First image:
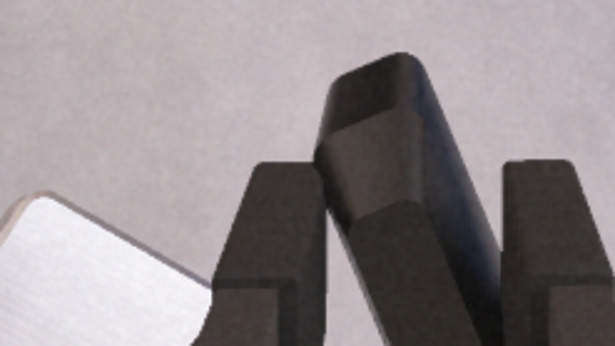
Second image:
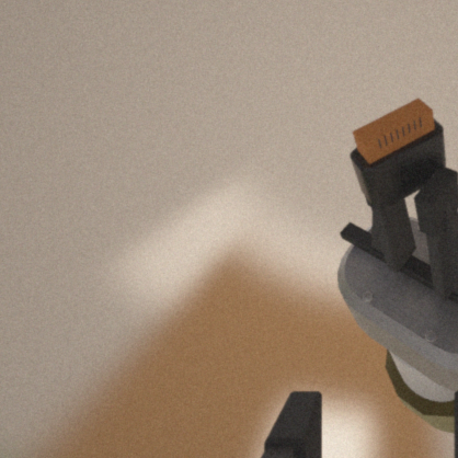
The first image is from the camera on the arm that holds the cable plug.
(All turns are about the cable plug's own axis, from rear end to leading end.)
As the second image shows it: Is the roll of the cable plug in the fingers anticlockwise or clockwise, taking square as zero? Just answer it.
clockwise
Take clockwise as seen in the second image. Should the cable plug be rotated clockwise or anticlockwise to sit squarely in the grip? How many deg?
anticlockwise, 23°
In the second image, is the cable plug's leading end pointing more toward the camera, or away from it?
toward
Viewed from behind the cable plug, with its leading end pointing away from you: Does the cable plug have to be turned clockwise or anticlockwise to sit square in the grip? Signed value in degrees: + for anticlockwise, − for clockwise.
-23
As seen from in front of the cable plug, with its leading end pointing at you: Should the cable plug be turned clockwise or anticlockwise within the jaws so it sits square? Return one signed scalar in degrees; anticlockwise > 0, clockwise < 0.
23
